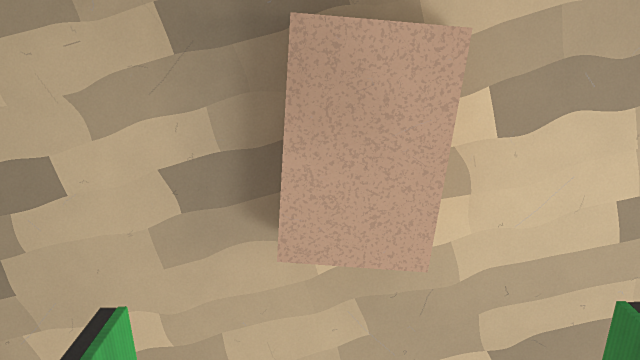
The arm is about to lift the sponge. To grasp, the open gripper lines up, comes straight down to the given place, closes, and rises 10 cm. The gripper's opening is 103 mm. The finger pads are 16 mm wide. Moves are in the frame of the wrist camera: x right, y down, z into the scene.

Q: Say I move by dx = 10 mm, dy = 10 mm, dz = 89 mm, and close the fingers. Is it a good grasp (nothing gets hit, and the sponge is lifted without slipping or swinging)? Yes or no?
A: No

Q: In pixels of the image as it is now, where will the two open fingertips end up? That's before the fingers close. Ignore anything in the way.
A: (248, 285) and (493, 282)

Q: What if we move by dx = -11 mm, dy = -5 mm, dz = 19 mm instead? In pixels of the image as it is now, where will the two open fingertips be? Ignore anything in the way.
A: (123, 292) and (518, 288)

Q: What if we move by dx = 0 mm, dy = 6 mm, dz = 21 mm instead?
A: (167, 332) and (555, 328)
